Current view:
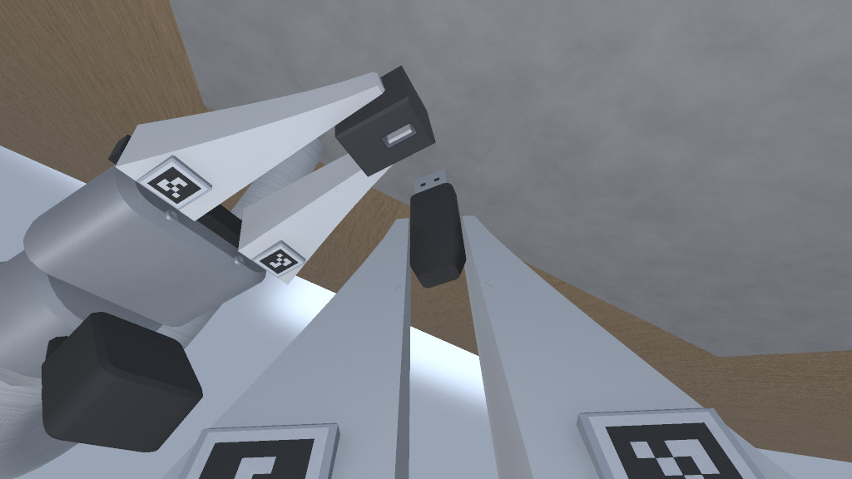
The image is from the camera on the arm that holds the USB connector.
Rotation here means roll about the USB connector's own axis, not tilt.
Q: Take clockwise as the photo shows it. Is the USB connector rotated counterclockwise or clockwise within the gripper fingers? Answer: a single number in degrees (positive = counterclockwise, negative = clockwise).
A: +22

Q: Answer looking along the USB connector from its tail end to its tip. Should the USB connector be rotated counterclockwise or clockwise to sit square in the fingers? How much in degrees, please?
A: 22° clockwise

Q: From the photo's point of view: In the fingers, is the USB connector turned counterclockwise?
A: Yes

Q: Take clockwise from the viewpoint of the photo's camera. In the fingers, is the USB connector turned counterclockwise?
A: Yes
